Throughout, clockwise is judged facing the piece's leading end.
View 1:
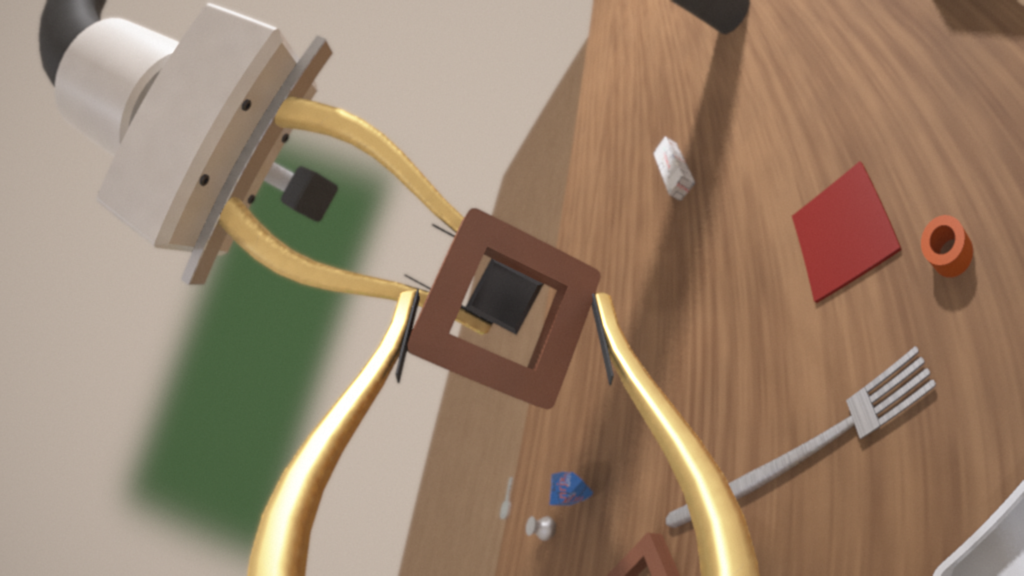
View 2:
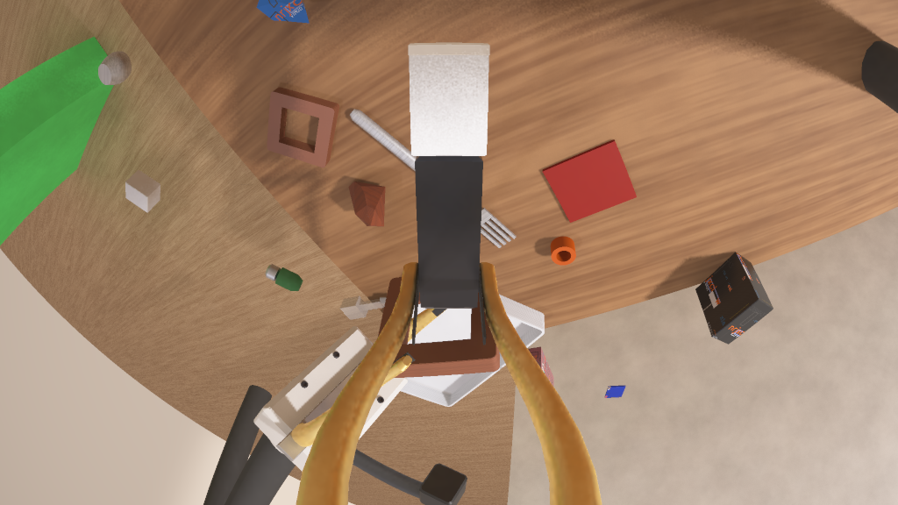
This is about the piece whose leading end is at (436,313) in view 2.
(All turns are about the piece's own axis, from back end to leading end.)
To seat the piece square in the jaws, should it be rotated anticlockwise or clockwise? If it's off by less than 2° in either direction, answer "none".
clockwise
